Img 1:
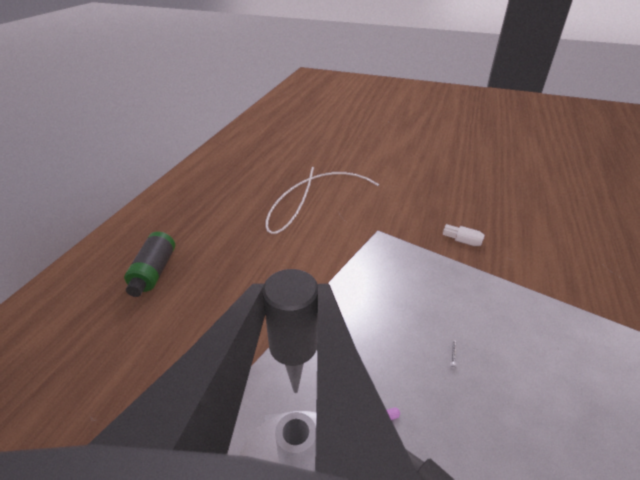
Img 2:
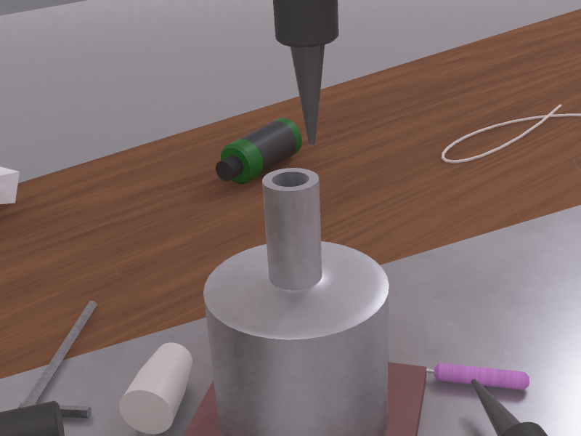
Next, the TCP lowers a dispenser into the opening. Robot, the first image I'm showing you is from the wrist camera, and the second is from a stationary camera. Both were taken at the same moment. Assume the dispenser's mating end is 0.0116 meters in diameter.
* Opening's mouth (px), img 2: (290, 179)
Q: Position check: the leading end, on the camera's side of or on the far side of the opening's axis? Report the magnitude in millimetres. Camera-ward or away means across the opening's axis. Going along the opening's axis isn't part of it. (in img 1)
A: Far side, 16.0 mm
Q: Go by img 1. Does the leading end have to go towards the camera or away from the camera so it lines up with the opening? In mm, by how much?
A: Towards, 16.0 mm
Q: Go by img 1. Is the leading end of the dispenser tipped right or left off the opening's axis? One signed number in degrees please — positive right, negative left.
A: 0
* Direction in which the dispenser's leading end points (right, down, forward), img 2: [0.06, 0.87, 0.48]
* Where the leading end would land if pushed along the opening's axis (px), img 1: (296, 398)
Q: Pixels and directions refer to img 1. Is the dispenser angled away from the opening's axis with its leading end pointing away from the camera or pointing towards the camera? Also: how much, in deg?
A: Away, 2°
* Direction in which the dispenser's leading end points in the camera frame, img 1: [-0.01, 0.75, 0.66]
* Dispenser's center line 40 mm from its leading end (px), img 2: (306, 25)
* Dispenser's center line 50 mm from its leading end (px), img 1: (292, 324)
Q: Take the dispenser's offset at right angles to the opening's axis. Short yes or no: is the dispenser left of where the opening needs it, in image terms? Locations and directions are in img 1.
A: No
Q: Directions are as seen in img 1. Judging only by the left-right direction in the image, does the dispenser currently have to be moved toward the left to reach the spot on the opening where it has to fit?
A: Yes
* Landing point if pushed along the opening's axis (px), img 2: (312, 161)
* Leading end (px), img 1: (295, 391)
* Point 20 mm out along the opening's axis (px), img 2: (287, 120)
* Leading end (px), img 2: (312, 143)
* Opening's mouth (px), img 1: (295, 431)
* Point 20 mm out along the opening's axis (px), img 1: (294, 408)
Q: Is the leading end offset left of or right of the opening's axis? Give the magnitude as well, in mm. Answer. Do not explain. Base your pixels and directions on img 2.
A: Right, 7.7 mm
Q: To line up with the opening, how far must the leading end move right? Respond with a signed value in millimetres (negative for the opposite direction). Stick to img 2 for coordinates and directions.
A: -7.7
